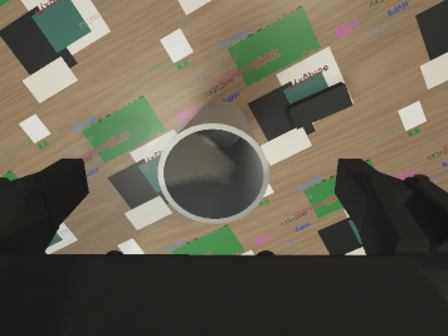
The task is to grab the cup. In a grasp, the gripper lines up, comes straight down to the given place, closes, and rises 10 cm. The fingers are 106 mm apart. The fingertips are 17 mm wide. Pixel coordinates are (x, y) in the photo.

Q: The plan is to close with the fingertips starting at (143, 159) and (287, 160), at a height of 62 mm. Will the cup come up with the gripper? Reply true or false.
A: true
